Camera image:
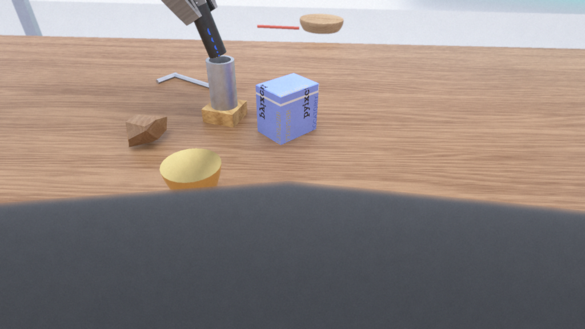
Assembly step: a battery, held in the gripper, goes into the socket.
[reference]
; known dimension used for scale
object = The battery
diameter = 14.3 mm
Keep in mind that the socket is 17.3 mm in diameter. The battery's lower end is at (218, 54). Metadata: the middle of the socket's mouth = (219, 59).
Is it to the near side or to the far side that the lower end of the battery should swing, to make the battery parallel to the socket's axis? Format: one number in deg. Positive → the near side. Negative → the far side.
-5
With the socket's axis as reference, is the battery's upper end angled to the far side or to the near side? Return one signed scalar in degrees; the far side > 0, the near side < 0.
5
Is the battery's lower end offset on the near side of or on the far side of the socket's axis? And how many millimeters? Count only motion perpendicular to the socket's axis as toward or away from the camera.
Hard to tell from this view: somewhere between 4.0 mm to the near side and 7.0 mm to the far side. I'd look again from closer, or from another side.
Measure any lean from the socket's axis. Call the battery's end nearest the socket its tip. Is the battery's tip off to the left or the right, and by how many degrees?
The right, 17°
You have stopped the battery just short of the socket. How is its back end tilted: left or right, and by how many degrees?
Left, 17°
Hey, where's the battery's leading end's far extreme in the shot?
(218, 52)
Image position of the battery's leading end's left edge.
(209, 58)
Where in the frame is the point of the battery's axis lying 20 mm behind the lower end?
(207, 29)
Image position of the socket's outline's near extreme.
(220, 63)
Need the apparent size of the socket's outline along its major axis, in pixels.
22 px
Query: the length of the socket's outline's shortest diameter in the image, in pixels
7 px
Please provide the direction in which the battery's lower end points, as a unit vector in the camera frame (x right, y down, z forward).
[0.28, 0.79, 0.54]
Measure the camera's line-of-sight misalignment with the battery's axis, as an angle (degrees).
78 degrees
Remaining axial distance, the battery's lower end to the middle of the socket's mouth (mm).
4.0 mm
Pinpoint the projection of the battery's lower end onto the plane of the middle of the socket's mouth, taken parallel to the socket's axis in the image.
(218, 60)
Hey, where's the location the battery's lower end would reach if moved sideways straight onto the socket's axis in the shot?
(219, 54)
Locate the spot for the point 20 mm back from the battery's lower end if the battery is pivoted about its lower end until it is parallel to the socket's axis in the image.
(215, 28)
